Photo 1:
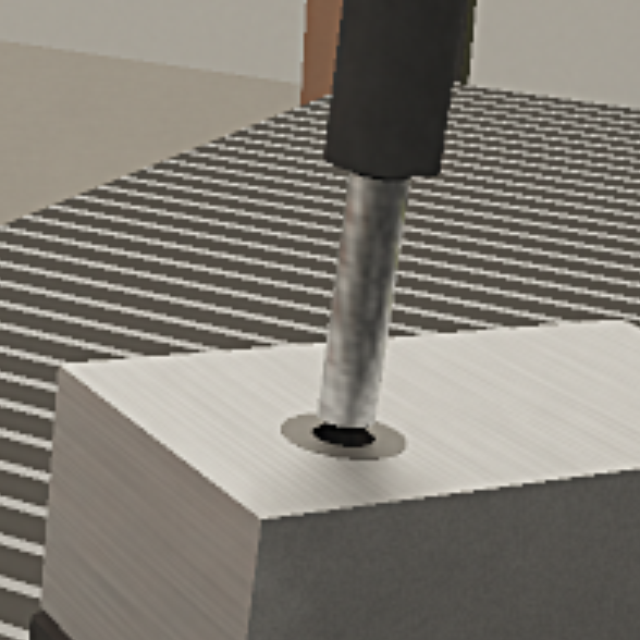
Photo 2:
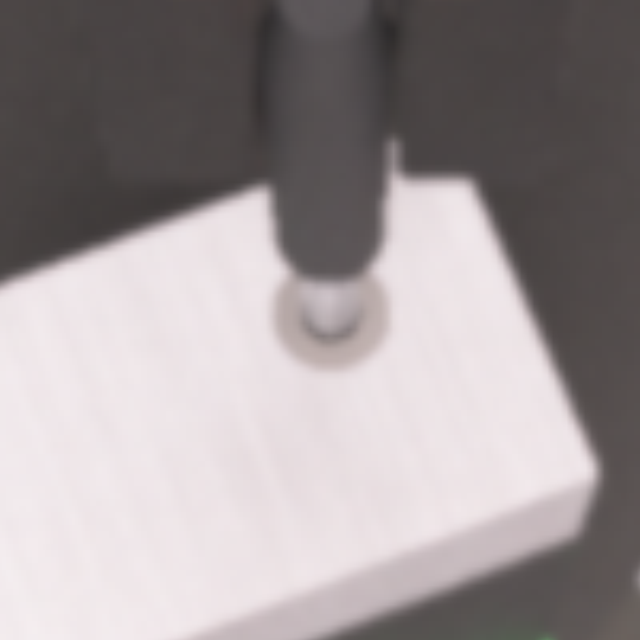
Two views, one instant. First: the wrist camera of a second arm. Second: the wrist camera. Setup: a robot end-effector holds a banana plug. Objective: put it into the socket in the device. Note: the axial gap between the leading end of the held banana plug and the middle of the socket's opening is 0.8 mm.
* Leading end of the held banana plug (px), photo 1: (345, 425)
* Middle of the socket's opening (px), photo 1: (343, 436)
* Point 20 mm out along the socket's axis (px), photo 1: (384, 145)
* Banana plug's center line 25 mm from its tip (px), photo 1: (396, 55)
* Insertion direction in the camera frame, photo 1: [-0.10, 0.93, 0.36]
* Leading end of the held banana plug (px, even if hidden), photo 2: (330, 310)
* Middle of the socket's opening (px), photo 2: (330, 313)
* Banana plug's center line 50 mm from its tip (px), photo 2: (326, 45)
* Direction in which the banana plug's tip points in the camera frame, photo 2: [0.00, 0.35, 0.94]
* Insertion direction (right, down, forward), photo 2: [0.00, 0.35, 0.94]
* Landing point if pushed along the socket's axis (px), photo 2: (330, 313)
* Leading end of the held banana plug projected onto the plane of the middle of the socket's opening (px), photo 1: (343, 436)
